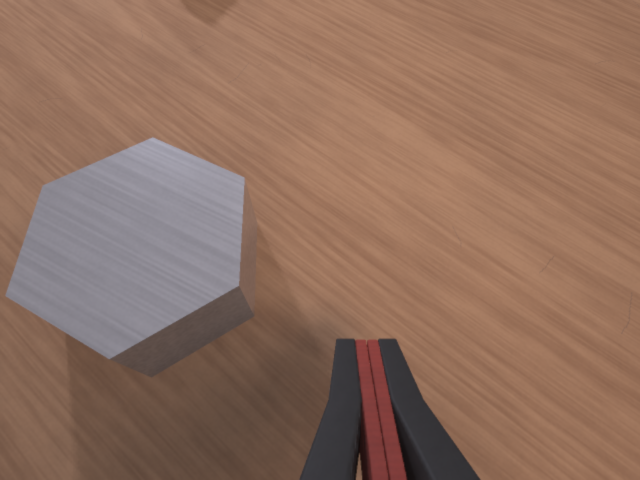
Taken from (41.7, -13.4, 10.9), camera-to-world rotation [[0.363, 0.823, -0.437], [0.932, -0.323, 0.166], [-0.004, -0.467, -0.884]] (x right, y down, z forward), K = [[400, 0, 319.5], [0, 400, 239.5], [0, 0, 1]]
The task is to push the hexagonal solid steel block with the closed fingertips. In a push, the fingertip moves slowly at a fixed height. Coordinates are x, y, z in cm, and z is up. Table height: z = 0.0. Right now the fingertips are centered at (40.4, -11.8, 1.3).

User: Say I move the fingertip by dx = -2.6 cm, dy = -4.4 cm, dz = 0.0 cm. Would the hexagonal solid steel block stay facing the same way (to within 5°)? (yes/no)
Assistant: no
